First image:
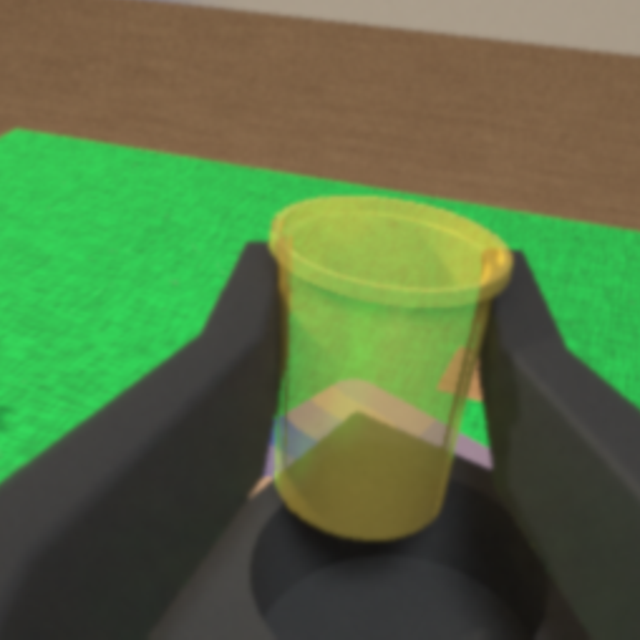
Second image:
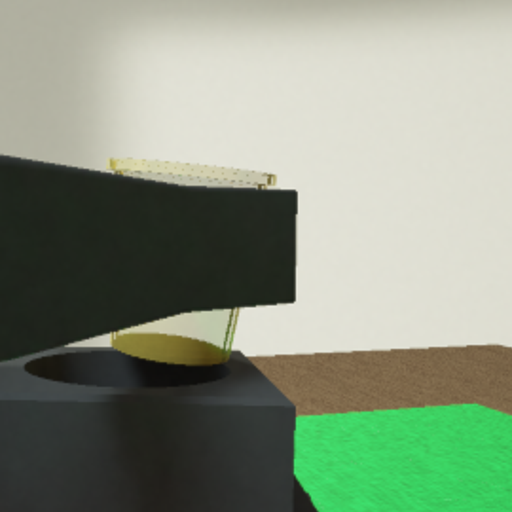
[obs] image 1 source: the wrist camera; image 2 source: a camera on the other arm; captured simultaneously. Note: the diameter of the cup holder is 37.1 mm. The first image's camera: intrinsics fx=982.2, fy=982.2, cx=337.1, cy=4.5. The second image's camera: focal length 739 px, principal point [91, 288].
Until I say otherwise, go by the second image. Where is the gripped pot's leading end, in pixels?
[169, 349]
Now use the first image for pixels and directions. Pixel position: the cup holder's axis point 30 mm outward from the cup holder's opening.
[404, 343]
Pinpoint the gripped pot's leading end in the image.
[358, 481]
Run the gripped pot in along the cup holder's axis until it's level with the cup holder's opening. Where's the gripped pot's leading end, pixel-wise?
[358, 490]
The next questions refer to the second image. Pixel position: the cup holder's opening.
[126, 366]
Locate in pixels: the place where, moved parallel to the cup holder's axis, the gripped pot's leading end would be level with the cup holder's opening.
[169, 356]
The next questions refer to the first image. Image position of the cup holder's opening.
[398, 564]
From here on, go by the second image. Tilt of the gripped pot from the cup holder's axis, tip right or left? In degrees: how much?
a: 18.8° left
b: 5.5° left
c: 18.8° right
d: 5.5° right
b
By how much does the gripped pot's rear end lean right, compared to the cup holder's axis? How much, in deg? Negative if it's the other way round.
5.5
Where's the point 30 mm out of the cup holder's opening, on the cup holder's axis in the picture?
[129, 199]
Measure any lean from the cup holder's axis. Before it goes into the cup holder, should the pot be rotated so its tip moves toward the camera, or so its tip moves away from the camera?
It should be rotated so its tip moves toward the camera.
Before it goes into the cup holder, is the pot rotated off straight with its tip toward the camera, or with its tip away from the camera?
It's rotated with its tip away from the camera.
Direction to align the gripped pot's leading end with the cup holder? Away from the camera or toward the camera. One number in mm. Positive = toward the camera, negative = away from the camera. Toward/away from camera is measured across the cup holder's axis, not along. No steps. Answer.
12
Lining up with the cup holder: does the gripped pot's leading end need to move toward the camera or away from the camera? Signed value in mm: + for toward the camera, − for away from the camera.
12
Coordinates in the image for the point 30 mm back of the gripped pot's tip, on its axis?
[187, 196]
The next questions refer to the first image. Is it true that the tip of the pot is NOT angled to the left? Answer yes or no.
no
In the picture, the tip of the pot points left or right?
left
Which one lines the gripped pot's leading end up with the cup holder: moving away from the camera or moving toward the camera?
toward
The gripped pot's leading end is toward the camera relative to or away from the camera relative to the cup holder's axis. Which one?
away
